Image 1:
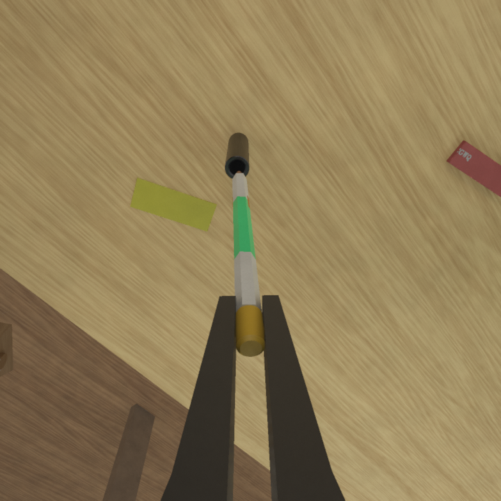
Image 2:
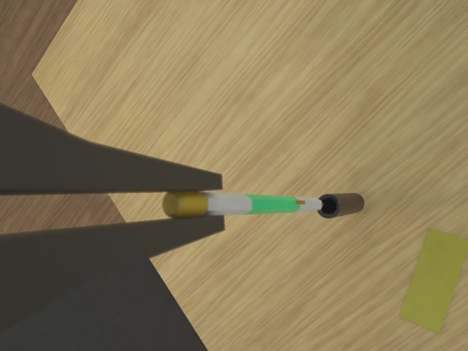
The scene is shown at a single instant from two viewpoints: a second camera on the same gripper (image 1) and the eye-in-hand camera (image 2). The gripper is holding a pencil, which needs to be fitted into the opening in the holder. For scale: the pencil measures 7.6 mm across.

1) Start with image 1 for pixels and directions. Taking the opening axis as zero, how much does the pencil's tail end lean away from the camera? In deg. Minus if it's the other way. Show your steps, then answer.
If it were straight, the pencil would be seen about 18° from end-on
It's seen about 18° from end-on
Its tail end leans 18 - 18 = 0°
So: 0

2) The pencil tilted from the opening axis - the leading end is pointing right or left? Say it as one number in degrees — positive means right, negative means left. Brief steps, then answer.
Leading end at [238, 171]
50 mm back along its center line: [241, 206]
If it were straight, that would be at [237, 205]
The difference has a component of 4.0 px right
At about 2.21 px/mm, that's 4.0 / 2.21 = 1.8 mm
Its tail end leans asin(1.8 / 50) = 2° that way, so its leading end points left
So: -2

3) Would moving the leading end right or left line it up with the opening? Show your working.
Leading end at [238, 171], opening at [237, 168]
Gap along the axis ≈ 7.0 mm
Pushed straight in, it lands at [239, 167]
Its miss has a component of 2.0 px right
Scale that way ≈ 1.73 px/mm
Offset = 2.0 / 1.73 = 1.2 mm
So: left
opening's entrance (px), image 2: [327, 206]
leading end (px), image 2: [322, 204]
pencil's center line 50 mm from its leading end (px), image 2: [290, 204]
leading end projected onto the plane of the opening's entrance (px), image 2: [326, 204]
